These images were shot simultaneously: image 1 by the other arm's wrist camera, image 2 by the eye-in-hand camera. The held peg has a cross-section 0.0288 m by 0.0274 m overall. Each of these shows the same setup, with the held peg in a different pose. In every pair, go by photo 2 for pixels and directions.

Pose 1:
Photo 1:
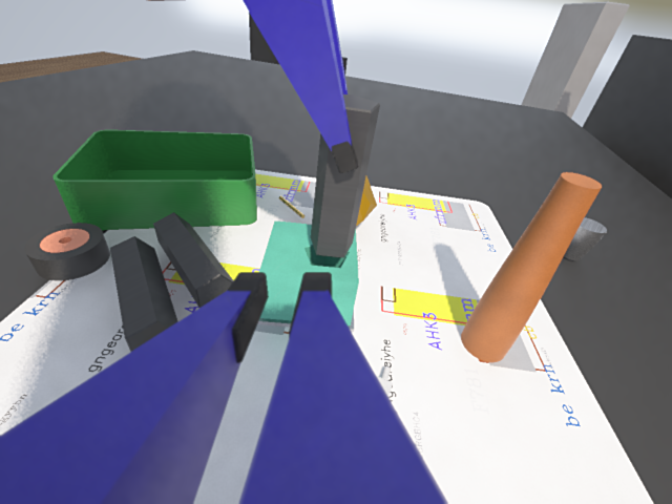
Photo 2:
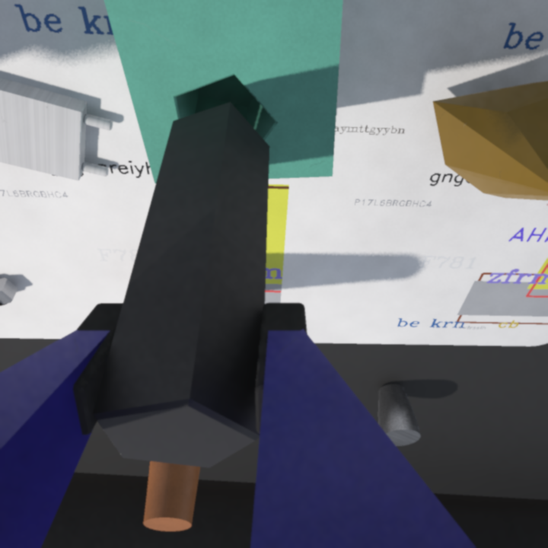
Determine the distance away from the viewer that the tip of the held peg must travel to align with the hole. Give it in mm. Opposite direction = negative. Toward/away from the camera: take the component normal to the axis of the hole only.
-2

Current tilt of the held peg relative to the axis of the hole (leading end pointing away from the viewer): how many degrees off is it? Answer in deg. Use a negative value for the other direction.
-1

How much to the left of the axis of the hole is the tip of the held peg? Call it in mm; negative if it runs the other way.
0

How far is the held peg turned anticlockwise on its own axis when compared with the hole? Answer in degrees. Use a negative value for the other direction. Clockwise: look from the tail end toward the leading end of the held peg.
-1
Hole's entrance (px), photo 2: [223, 124]
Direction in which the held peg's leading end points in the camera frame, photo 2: [0.01, -0.75, 0.66]

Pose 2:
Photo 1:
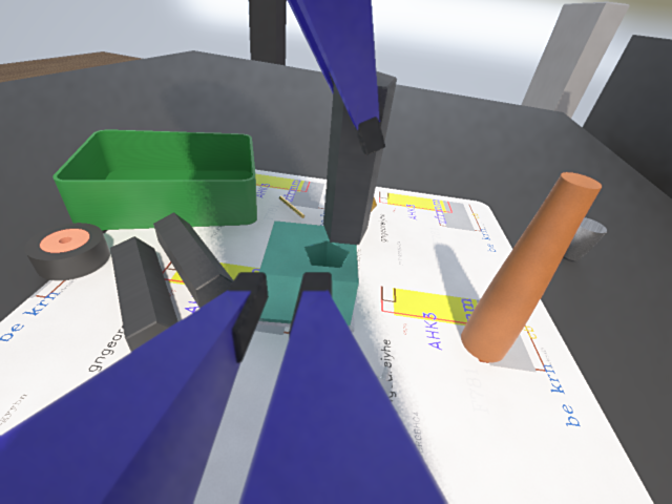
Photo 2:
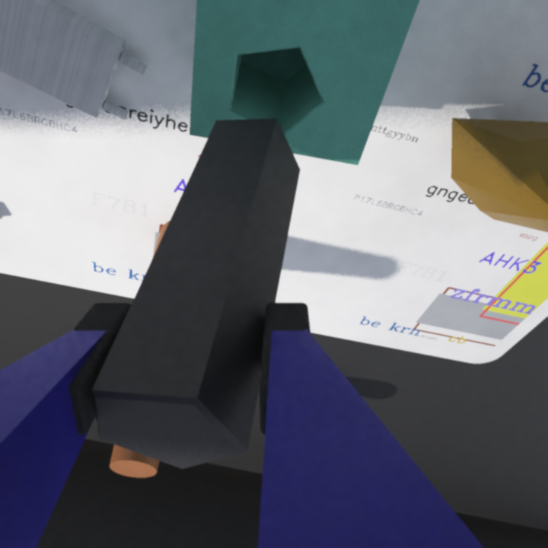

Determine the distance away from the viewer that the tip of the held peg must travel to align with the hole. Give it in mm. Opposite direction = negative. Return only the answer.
-9

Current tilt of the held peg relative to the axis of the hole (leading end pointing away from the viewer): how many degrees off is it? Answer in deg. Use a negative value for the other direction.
+1

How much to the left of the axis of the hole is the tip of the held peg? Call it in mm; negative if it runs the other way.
+4

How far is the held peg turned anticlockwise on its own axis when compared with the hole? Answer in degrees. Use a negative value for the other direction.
-1
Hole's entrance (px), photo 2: [274, 92]
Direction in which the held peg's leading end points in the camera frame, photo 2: [0.14, -0.71, 0.69]

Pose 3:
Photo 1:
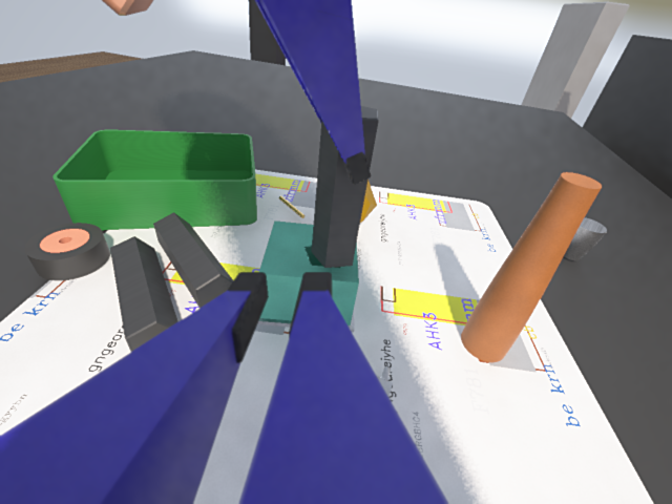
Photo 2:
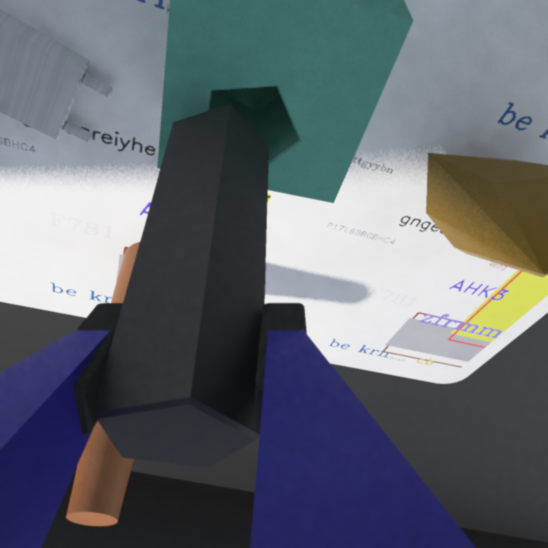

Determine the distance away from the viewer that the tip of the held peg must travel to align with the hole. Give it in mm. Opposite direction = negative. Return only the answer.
-4

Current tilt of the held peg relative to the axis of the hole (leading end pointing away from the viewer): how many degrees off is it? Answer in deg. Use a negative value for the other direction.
0

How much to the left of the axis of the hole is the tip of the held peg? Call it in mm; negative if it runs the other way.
+8

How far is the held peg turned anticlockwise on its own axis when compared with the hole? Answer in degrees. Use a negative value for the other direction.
+15
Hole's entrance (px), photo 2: [248, 130]
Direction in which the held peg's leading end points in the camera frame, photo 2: [0.01, -0.75, 0.67]
